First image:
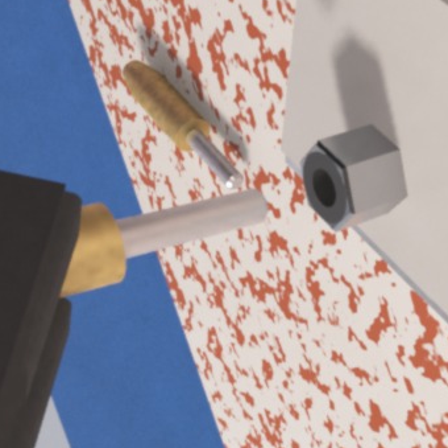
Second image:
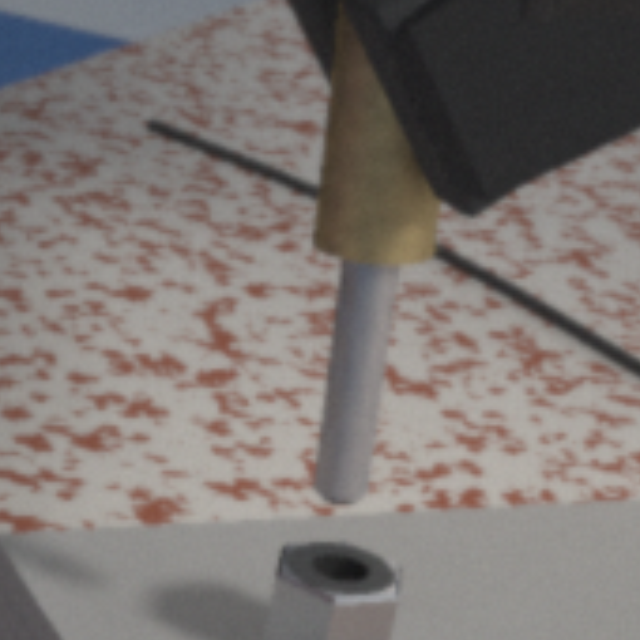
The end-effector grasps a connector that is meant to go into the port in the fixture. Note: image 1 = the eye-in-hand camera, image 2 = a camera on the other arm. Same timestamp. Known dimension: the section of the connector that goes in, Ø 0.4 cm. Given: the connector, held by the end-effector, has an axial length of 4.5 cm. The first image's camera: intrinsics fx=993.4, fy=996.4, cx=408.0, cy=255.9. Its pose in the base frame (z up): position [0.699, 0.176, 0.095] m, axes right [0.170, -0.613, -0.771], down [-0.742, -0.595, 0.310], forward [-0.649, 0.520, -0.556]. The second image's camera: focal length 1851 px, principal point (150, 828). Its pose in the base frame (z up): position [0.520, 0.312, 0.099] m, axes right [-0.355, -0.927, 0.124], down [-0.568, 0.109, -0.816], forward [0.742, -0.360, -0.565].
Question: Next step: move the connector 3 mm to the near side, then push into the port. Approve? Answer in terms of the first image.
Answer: No. Swing the connector's back end 4° toward the bottom of the picture, pivoting on its tip. Then make that move, and guide it straight in.
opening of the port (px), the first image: (324, 187)
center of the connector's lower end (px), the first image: (261, 204)
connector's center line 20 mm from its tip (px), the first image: (89, 247)
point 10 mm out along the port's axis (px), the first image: (248, 213)
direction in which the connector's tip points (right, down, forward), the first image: [0.78, -0.24, 0.58]
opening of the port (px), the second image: (340, 568)
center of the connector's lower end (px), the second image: (339, 497)
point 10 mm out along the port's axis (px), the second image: (365, 445)
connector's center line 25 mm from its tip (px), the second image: (387, 140)
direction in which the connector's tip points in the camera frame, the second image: [-0.07, 0.85, 0.53]
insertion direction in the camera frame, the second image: [-0.12, 0.82, 0.57]
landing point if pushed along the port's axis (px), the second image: (322, 580)
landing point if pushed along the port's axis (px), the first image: (311, 188)
